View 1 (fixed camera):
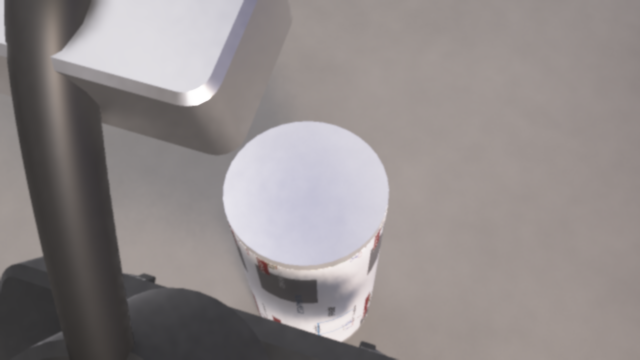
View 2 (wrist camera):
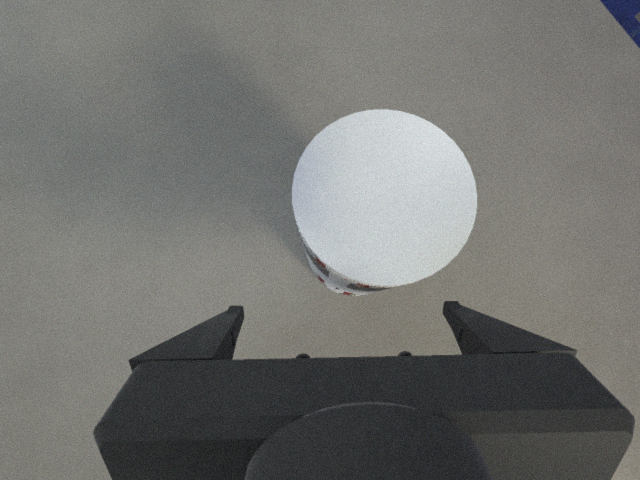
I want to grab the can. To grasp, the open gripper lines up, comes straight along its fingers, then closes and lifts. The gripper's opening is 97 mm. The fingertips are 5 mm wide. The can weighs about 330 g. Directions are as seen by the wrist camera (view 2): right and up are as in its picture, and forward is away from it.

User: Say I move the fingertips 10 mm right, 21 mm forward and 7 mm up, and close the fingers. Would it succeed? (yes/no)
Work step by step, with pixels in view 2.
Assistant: Open fingertips: (271, 289) and (446, 286)
Their height above the table: 51 mm
Way in: clear.
The fingers overlap it by 8 mm from their tips.
They only catch its edge, so the first finger pushes it aside.
Answer: no
